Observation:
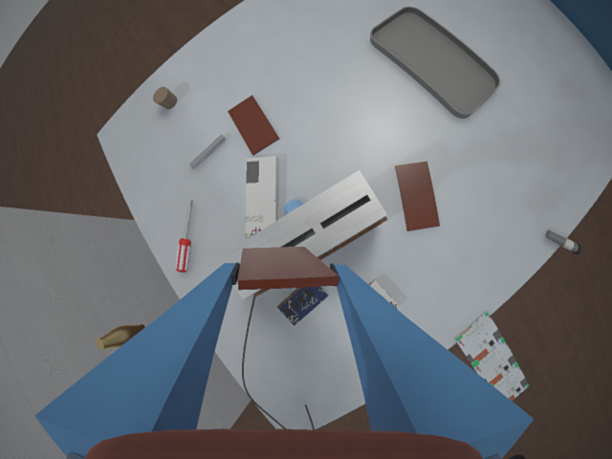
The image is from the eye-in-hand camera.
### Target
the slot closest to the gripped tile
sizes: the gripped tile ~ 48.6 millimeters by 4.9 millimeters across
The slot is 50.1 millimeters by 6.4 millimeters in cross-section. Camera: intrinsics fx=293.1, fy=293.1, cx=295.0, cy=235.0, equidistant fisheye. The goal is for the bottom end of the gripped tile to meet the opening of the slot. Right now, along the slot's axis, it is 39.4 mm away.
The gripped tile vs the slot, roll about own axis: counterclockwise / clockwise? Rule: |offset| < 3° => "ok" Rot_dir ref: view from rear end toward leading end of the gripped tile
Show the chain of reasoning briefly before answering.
Across its leading end, its midline runs from x=242, y=251 to x=304, y=249
Matched to the slot, that would run from x=247, y=266 to x=300, y=234
So it's rolled about 30° clockwise
Answer: Clockwise
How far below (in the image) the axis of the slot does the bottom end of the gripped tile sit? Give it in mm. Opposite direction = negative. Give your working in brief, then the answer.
Leading end at x=273, y=250, slot at x=290, y=244
Gap along the axis ≈ 39.4 mm
Pushed straight in, it lands at x=285, y=249
Its miss has a component of 4.5 px down in the image
Scale that way ≈ 1.09 px/mm
Offset = 4.5 / 1.09 = 4.1 mm
Answer: +4.1
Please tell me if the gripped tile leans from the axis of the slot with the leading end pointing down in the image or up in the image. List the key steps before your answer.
Leading end at x=273, y=250
50 mm back along its center line: x=280, y=263
If it were straight, that would be at x=252, y=252
The difference has a component of 11.2 px down in the image
At about 1.61 px/mm, that's 11.2 / 1.61 = 7.0 mm
Its rear end leans asin(7.0 / 50) = 8° that way, so its leading end points up in the image
Answer: Up
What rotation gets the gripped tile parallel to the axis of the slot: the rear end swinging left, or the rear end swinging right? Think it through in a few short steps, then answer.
Leading end at x=273, y=250
50 mm back along its center line: x=280, y=263
If it were straight, that would be at x=252, y=252
The difference has a component of 26.2 px right
At about 1.54 px/mm, that's 26.2 / 1.54 = 17.0 mm
Its rear end leans asin(17.0 / 50) = 20° that way, so its leading end points left
Answer: Left
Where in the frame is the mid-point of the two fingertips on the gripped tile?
x=284, y=268
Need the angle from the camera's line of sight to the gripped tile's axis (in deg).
11°
